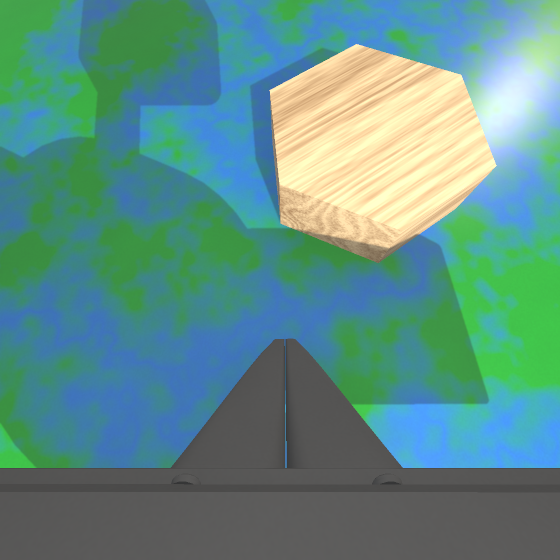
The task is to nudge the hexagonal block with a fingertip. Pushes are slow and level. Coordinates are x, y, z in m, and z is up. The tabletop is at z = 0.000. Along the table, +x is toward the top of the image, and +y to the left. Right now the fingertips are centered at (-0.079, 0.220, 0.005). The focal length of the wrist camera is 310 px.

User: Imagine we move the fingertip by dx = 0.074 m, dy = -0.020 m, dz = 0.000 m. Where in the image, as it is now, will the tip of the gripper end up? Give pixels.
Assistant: (330, 171)

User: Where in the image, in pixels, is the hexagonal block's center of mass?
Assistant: (367, 152)

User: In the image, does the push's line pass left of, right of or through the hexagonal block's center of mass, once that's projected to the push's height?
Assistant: Left of it

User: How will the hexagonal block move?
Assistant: It slides, and turns clockwise by about 15° (seen from above).

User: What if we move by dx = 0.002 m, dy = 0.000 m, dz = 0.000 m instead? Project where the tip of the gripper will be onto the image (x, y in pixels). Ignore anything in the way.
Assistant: (284, 339)

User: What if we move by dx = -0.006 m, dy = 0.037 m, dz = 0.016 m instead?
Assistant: (162, 356)

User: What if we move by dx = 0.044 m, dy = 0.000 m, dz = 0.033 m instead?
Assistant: (284, 182)

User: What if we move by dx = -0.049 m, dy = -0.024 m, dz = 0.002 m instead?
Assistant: (364, 507)
